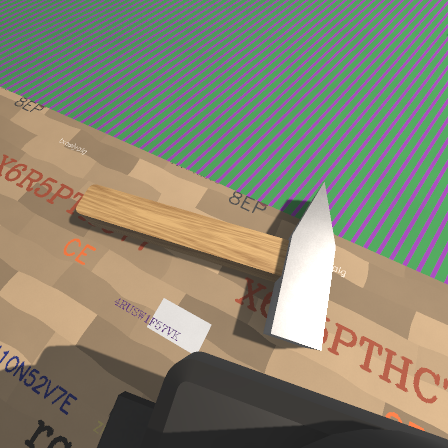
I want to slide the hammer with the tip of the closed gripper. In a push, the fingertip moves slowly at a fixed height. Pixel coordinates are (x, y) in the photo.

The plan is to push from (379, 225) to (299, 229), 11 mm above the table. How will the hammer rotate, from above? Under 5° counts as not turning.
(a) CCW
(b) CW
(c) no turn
a
